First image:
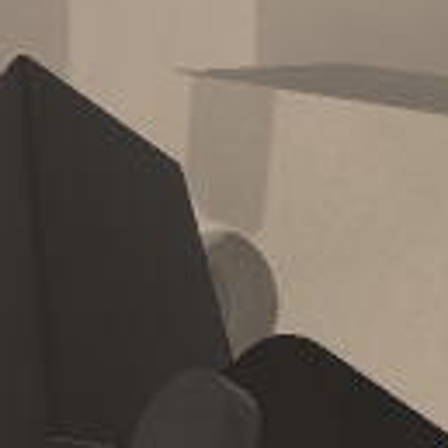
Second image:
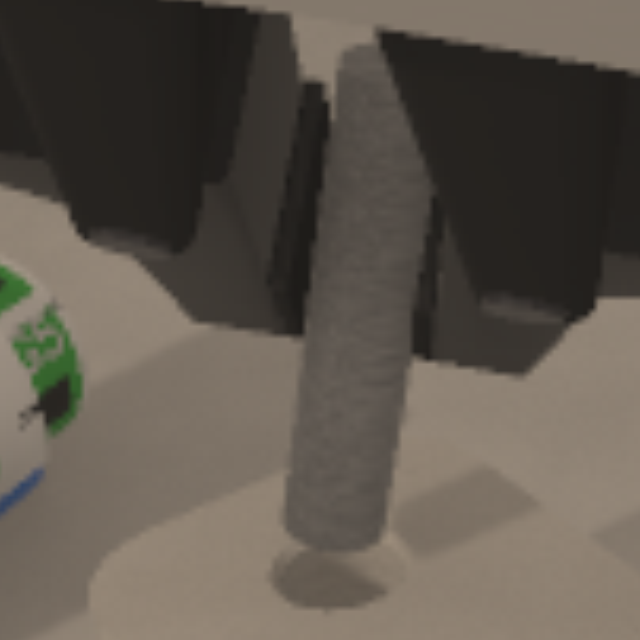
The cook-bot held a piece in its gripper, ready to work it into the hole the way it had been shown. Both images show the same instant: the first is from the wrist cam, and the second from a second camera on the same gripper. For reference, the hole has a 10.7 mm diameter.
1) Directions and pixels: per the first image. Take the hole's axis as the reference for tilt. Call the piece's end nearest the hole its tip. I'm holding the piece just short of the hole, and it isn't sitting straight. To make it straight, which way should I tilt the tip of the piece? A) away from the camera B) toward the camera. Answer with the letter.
B
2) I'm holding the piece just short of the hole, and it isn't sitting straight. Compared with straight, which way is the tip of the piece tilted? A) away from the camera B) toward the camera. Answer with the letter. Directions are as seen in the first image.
A
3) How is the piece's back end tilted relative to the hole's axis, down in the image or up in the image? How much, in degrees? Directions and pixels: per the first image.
up, 7°
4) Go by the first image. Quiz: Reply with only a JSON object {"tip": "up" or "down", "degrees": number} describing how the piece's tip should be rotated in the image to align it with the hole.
{"tip": "up", "degrees": 7}
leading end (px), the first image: (183, 301)
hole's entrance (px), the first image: (220, 293)
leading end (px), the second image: (333, 521)
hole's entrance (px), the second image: (341, 566)
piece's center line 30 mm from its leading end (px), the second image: (378, 198)
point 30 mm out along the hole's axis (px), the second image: (287, 248)
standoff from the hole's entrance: 0.005 m
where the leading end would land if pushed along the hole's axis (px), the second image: (341, 566)
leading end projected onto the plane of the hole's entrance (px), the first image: (220, 293)
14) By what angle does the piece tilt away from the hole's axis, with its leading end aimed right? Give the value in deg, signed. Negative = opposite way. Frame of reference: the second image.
-14
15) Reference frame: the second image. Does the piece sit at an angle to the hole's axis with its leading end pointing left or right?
left
